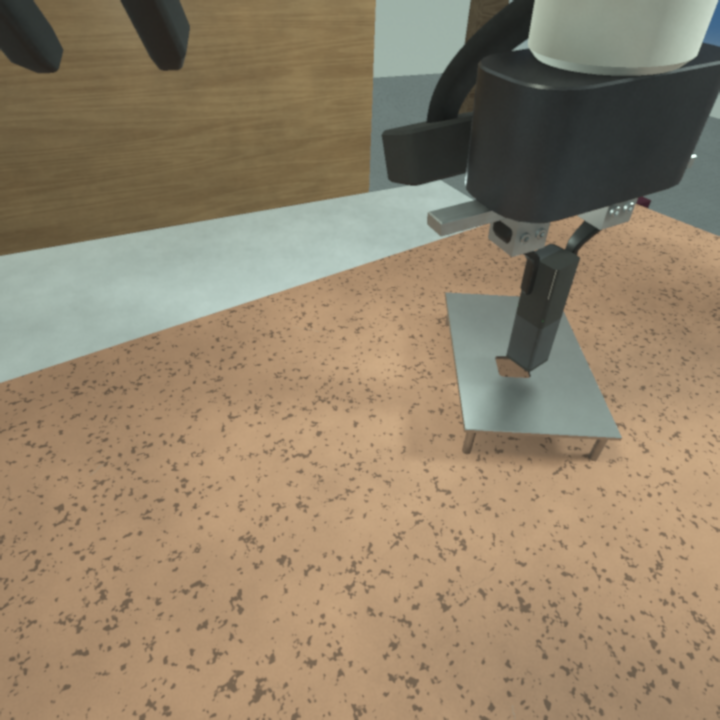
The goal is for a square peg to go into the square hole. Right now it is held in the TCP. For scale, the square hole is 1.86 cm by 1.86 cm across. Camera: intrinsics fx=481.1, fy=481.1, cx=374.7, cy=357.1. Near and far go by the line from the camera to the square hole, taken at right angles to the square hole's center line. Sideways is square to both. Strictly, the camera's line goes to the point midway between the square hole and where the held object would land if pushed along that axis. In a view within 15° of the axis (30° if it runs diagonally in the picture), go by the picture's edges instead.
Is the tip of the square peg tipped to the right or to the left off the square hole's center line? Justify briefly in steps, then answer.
Tip at (526, 357)
50 mm back along its center line: (547, 284)
If it were straight, that would be at (552, 280)
The difference has a component of 3.9 px to the left
At about 2.12 px/mm, that's 3.9 / 2.12 = 1.8 mm
Its upper end leans asin(1.8 / 50) = 2° that way, so its tip points to the right
Answer: Right
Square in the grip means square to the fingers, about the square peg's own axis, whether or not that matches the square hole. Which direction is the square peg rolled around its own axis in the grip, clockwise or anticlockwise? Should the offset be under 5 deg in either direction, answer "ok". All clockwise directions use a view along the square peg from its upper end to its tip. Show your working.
Across its tip, its midline runs from (515, 348) to (539, 366)
Square in the fingers, that would run from (517, 347) to (537, 367)
So it's rolled about 11° anticlockwise
Answer: Anticlockwise
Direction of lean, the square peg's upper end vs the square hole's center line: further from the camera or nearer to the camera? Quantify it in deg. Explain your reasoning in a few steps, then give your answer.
If it were straight, the square peg would be seen about 53° from end-on
It's seen about 48° from end-on
Its upper end leans 53 - 48 = 5° nearer to the camera, so its tip points further from the camera
Answer: 5 deg nearer
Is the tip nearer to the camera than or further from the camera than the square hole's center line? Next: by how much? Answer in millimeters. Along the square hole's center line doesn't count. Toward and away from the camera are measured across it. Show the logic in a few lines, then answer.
Tip at (526, 357), square hole at (512, 366)
Gap along the axis ≈ 12.0 mm
Pushed straight in, it lands at (521, 373)
Its miss has a component of 3.6 px nearer to the camera
Scale that way ≈ 1.08 px/mm
Offset = 3.6 / 1.08 = 3.3 mm
Answer: 3.3 mm nearer
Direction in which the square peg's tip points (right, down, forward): [0.02, 0.72, 0.70]
